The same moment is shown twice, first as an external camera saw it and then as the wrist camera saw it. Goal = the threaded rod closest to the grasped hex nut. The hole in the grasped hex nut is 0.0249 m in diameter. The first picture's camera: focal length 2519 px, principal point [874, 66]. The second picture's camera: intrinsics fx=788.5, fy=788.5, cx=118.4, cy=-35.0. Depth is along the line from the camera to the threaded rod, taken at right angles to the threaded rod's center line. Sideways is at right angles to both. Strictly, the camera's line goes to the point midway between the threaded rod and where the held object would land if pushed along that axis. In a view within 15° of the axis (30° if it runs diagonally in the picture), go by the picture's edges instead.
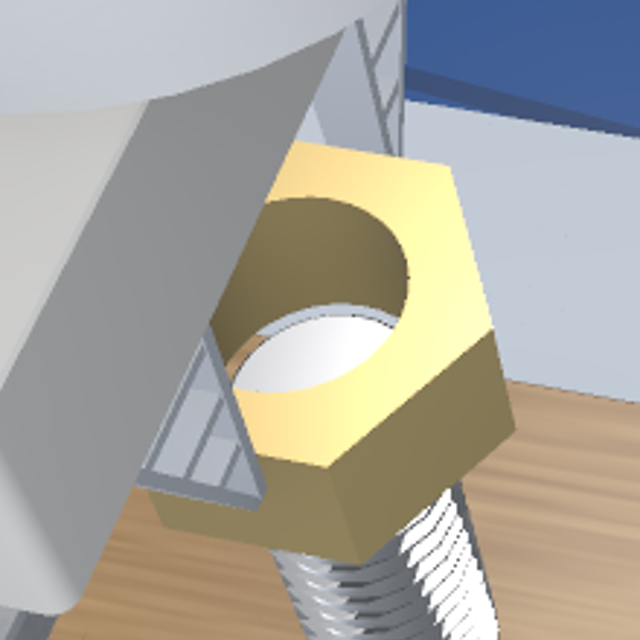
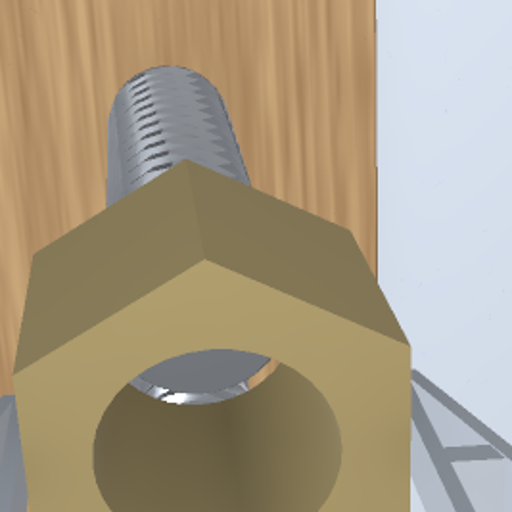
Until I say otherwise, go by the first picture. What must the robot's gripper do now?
It's lined up and straight, so push it straight on.
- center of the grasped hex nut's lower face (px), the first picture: [325, 396]
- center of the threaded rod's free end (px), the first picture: [326, 397]
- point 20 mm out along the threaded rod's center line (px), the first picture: [292, 294]
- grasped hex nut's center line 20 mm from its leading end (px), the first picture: [290, 294]
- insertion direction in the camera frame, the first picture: [0.01, 0.64, 0.77]
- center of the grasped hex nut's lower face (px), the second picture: [196, 320]
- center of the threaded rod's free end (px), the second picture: [197, 319]
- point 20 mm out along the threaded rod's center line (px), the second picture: [217, 452]
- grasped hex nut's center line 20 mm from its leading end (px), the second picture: [216, 453]
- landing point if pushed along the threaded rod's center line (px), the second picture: [196, 319]
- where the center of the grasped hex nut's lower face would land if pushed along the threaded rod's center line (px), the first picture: [325, 397]
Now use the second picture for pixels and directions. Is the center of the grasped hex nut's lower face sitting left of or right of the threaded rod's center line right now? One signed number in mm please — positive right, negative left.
0
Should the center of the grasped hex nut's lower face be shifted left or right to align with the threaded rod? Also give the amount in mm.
0 mm
